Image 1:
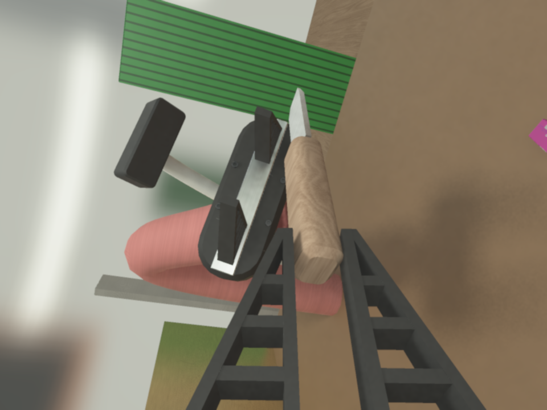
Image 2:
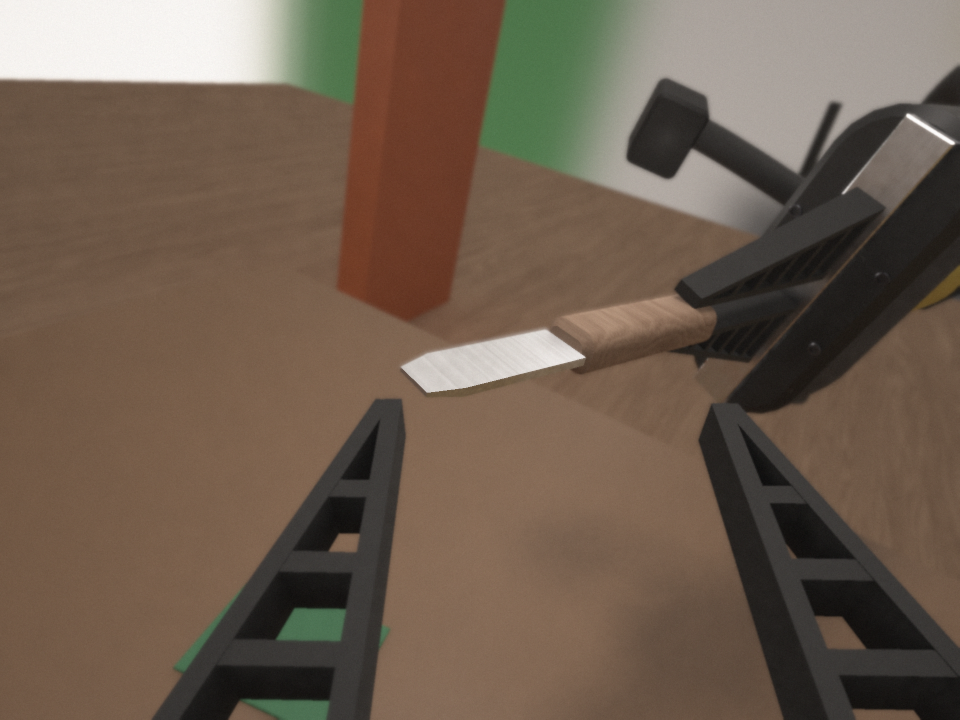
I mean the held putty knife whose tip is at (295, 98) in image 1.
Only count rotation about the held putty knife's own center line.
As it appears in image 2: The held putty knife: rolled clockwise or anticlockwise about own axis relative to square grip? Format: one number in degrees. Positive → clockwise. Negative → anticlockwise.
-15.9

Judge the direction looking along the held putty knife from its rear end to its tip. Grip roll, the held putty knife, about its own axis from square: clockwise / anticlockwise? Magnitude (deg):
Clockwise, 15.9°

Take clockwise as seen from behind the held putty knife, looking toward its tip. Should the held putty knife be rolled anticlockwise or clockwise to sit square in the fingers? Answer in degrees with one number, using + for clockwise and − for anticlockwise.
-15.9

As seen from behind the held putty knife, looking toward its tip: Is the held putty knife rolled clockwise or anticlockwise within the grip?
Clockwise
